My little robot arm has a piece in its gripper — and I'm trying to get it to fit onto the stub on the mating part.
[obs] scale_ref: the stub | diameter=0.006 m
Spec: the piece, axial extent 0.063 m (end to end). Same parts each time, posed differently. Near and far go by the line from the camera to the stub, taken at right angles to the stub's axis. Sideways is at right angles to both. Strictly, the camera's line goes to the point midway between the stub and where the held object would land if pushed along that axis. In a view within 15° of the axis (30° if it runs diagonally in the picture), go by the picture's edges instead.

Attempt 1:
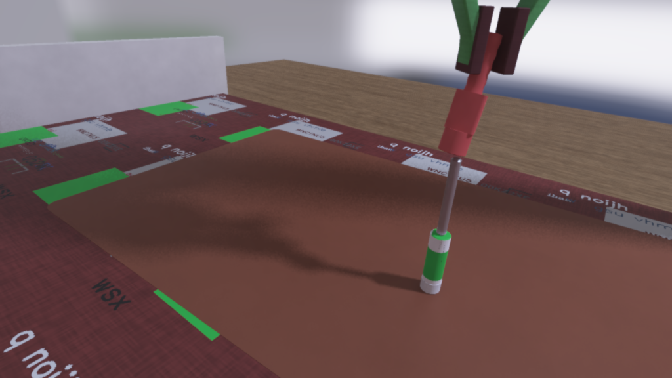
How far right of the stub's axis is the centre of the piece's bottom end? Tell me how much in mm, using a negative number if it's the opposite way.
-3.3

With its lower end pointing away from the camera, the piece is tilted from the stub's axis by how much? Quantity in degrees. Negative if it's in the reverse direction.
-11.7
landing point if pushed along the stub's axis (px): [450, 157]
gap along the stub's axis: 3.1 mm

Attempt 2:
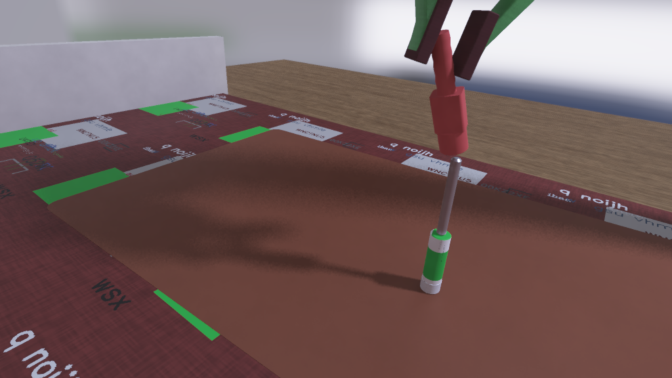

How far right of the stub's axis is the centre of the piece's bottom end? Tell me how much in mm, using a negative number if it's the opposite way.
-2.5

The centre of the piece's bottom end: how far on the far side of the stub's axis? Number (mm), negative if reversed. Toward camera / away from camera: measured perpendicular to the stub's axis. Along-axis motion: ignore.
0.7

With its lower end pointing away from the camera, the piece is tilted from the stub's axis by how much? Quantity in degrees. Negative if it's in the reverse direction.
11.3
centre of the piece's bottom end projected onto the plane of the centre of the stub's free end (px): [452, 156]
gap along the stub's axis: 4.9 mm

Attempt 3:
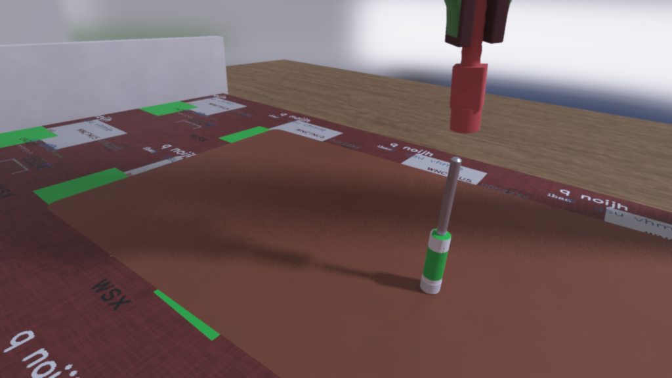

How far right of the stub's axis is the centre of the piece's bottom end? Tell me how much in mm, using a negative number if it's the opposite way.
0.9

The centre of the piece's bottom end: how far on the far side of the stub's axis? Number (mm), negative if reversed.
1.4

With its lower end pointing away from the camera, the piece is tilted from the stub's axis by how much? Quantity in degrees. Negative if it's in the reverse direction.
3.0
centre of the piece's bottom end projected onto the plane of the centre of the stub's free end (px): [458, 157]
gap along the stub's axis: 16.7 mm

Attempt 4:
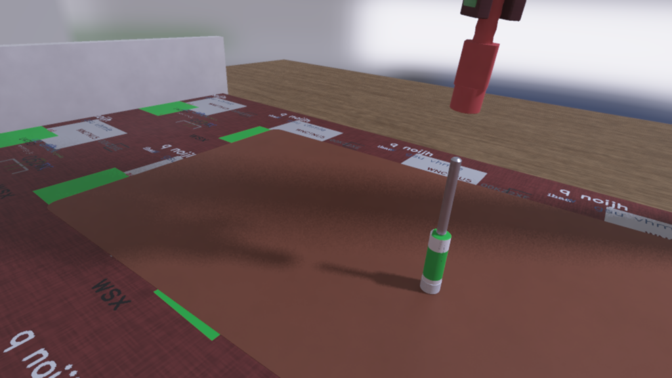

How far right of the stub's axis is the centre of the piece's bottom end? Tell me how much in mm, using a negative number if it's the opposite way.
-1.1

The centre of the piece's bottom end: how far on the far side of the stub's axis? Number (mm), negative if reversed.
-0.8

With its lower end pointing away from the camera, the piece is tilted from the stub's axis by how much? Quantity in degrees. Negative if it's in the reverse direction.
2.8
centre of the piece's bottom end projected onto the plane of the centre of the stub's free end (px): [454, 158]
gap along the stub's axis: 27.7 mm

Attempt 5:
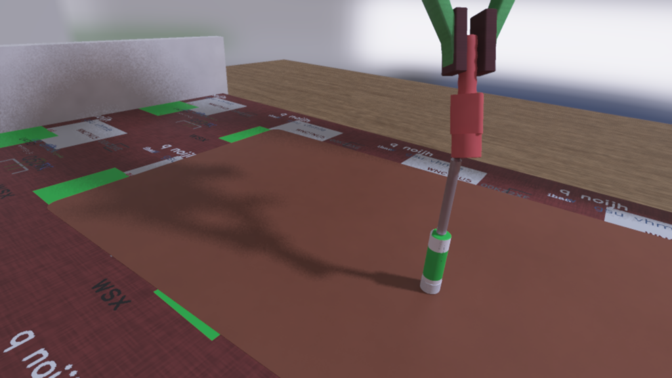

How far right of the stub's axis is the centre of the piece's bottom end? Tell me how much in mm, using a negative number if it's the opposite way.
4.8

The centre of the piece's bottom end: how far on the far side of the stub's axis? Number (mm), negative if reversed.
-3.7

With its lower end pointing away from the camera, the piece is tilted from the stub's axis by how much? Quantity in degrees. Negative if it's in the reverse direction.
-17.0
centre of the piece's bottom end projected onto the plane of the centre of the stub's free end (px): [465, 161]
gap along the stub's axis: 2.7 mm

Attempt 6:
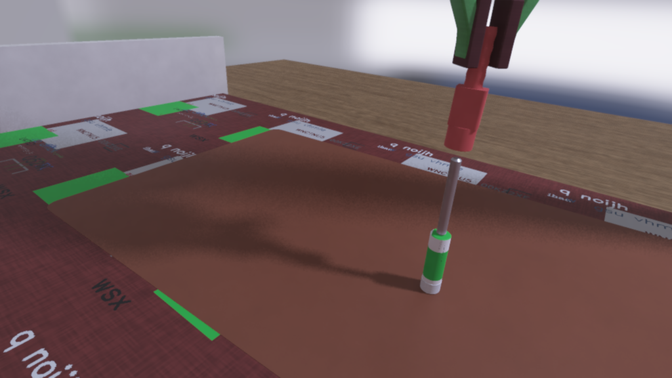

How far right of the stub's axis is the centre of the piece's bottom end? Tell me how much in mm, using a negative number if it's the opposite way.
-0.6

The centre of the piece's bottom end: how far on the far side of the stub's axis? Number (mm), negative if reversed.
4.0

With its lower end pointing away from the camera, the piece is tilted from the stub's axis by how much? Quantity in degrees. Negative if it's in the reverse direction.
-2.0
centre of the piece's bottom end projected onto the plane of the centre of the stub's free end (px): [456, 155]
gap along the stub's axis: 5.0 mm

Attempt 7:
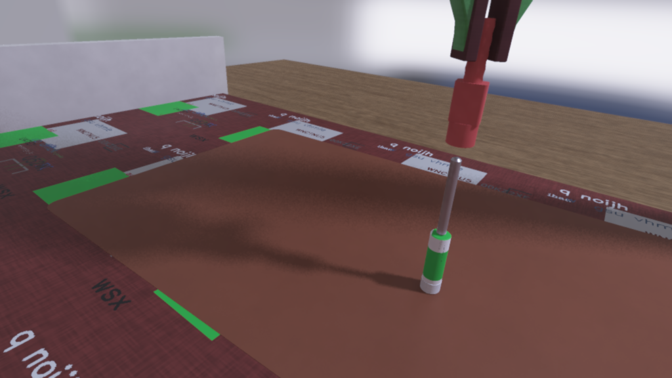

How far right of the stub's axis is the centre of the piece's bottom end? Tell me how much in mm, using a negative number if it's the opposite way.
0.0

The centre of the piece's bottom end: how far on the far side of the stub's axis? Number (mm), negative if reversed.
0.0

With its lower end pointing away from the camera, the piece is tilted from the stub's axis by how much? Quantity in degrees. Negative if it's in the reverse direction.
0.0
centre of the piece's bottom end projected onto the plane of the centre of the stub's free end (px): [456, 157]
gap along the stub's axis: 8.7 mm

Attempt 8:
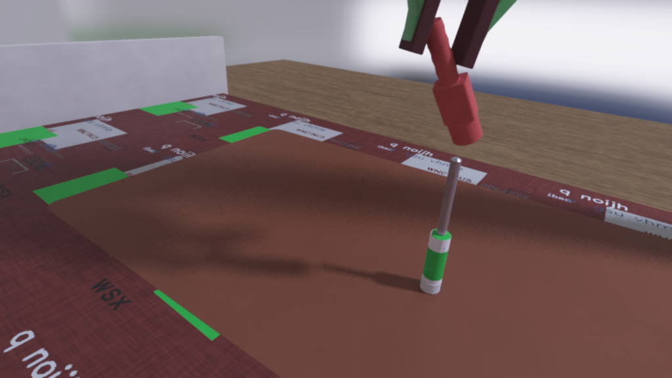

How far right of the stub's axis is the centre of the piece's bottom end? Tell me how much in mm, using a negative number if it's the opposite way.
3.2

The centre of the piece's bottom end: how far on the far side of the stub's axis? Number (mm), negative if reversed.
-4.8

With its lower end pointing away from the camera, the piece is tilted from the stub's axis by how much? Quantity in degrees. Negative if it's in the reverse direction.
17.8
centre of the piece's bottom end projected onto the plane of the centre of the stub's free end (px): [461, 162]
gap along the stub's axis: 14.2 mm
